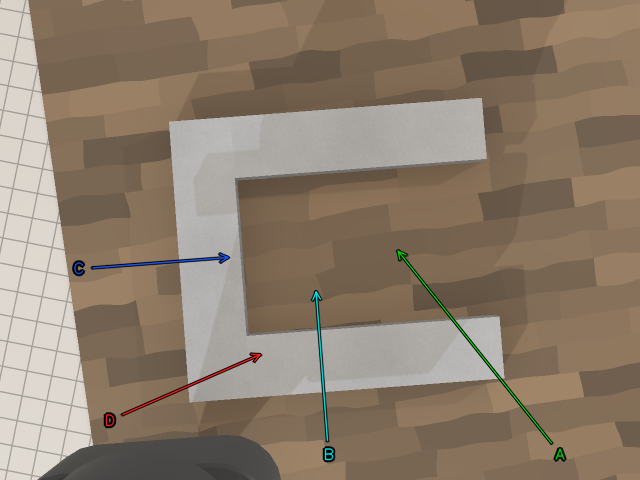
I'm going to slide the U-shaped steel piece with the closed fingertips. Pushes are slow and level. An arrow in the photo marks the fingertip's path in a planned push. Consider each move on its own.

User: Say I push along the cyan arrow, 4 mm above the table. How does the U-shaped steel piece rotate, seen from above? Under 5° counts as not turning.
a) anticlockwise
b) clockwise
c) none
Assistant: c

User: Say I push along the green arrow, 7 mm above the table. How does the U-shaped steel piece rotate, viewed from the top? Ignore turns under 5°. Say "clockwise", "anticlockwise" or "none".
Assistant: anticlockwise

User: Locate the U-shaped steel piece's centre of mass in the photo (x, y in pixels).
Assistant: [310, 251]
